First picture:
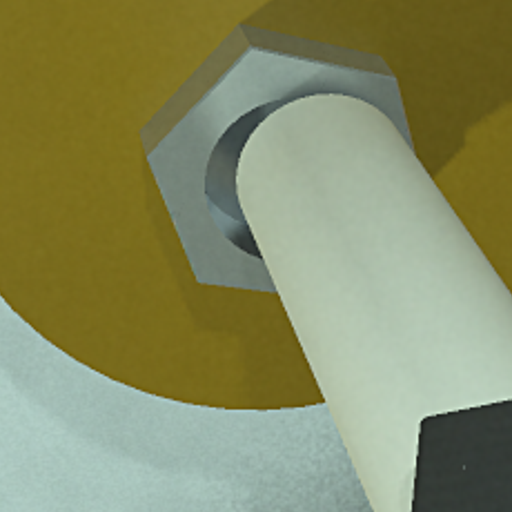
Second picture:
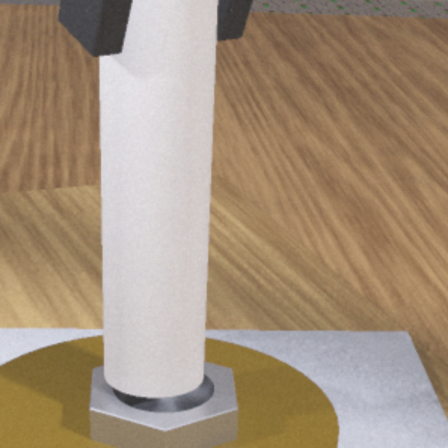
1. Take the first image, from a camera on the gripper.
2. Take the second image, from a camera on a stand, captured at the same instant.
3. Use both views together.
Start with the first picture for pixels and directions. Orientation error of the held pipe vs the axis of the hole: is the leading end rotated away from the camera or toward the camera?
Toward

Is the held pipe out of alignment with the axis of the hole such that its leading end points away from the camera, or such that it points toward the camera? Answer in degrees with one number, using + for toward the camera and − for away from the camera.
+2

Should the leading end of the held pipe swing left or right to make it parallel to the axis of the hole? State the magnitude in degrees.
1° right

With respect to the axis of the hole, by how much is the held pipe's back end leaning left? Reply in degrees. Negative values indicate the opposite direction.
-1
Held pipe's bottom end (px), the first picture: (324, 177)
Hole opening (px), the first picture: (295, 183)
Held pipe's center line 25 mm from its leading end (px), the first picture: (363, 248)
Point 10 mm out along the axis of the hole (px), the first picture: (307, 209)
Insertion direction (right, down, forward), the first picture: [-0.35, -0.58, 0.74]
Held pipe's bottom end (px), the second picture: (154, 374)
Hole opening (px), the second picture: (163, 387)
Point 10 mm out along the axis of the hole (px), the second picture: (163, 357)
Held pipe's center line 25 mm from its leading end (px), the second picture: (155, 298)
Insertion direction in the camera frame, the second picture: [-0.06, 0.83, 0.56]
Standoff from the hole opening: 2 mm
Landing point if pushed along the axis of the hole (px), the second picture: (154, 381)
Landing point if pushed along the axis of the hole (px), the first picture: (321, 172)

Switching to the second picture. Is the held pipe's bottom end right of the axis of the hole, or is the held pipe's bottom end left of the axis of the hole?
Left
